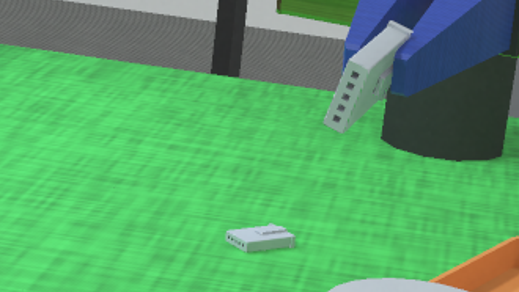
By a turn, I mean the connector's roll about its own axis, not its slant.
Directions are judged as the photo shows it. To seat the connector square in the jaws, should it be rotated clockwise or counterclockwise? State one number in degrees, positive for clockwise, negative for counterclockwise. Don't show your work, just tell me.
-16.4

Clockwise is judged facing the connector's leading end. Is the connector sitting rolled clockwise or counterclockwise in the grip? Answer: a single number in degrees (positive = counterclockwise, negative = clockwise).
-16.4

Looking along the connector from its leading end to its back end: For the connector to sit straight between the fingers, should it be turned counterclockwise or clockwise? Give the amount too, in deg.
counterclockwise, 16.4°
